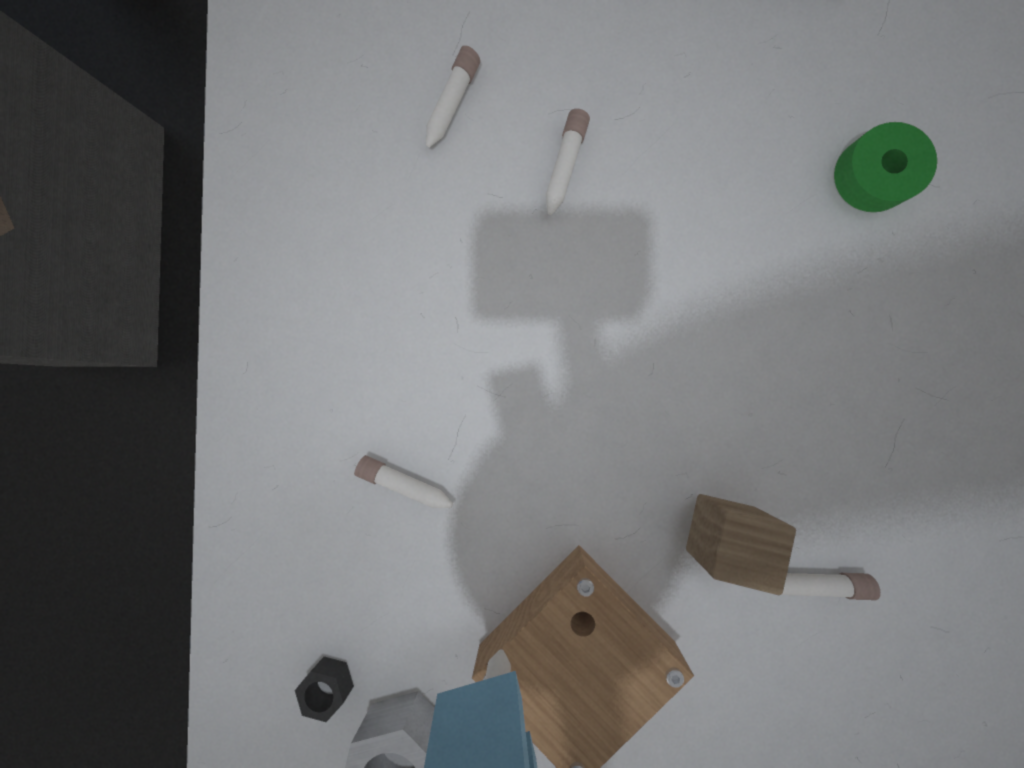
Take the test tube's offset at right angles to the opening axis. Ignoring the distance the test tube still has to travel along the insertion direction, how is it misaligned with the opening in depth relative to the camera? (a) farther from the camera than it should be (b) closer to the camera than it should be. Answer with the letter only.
a
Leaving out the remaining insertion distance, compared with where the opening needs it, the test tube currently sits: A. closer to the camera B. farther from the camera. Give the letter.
B
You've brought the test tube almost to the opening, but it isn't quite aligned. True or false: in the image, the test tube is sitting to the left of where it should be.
True
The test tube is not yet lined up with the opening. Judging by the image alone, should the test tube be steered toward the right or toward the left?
Toward the right
